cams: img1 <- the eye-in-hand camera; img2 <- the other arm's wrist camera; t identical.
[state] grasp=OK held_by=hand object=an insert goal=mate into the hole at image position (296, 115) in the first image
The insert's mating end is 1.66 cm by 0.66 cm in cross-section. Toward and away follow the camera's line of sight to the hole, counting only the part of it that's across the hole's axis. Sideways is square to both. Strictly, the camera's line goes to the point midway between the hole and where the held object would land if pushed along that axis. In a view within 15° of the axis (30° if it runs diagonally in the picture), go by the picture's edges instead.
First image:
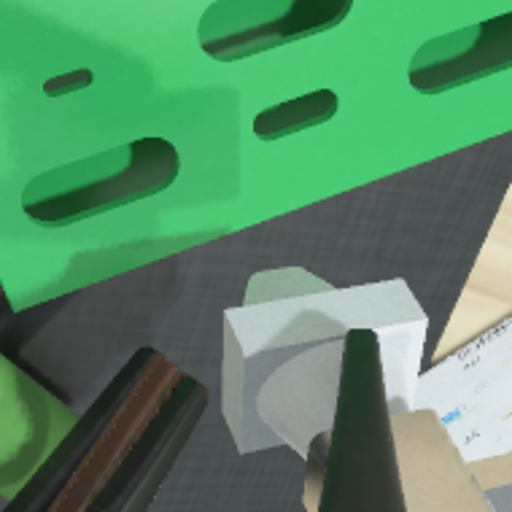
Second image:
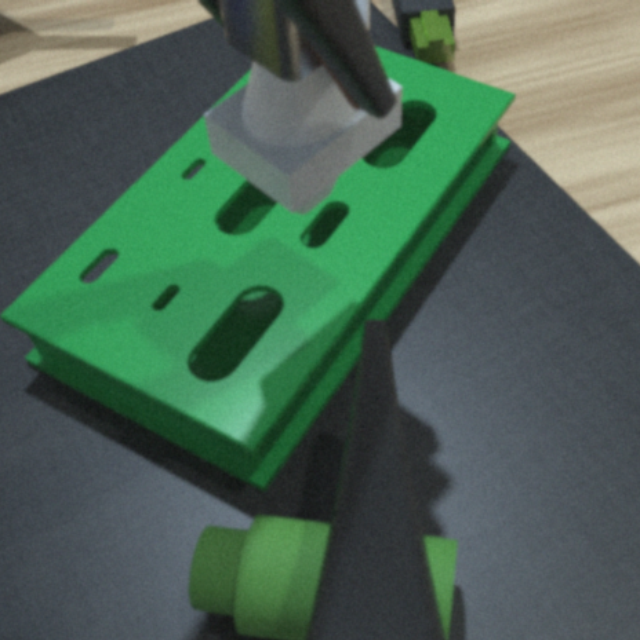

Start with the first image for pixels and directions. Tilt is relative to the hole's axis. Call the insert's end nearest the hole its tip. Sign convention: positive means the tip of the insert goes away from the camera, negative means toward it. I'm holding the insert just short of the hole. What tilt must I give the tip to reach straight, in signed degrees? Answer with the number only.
3
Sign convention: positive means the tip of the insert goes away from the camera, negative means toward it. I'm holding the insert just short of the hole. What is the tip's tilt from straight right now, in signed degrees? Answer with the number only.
-3
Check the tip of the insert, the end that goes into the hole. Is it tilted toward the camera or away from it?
Toward the camera
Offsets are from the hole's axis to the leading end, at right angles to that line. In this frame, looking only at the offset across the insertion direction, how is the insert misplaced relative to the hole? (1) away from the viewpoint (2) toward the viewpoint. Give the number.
1
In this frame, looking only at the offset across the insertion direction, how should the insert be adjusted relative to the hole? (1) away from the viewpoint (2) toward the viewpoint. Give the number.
2
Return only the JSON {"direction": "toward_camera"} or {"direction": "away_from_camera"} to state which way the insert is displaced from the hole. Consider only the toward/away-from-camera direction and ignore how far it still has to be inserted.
{"direction": "away_from_camera"}
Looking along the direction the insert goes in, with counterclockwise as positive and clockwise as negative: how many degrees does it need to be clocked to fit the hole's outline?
12°
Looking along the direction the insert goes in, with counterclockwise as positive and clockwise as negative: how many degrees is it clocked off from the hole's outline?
-12°
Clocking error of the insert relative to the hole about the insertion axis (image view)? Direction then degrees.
CW 12 deg
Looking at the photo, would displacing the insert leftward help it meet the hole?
No
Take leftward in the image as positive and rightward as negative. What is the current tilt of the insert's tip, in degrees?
-4°
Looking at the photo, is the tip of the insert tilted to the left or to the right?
To the right.
